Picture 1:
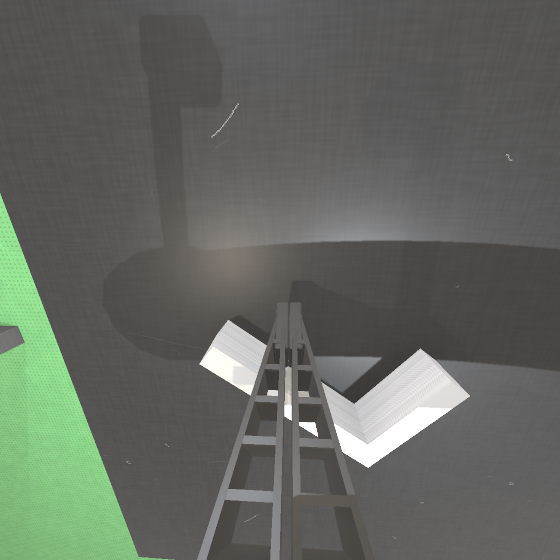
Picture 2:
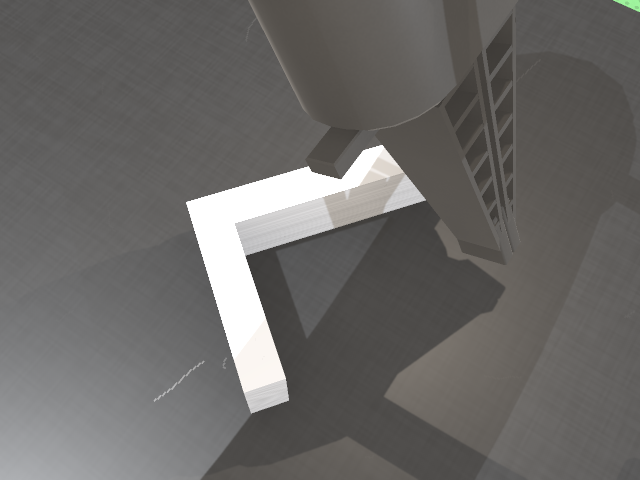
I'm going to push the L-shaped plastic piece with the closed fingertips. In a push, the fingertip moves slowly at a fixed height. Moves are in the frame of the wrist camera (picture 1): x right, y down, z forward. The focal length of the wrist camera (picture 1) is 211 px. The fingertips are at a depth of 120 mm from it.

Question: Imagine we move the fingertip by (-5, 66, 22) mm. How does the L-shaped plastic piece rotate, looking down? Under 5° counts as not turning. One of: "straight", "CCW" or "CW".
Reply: CCW

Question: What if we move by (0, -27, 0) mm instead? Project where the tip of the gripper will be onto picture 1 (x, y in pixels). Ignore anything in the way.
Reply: (289, 266)

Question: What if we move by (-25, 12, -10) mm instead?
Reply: (241, 338)
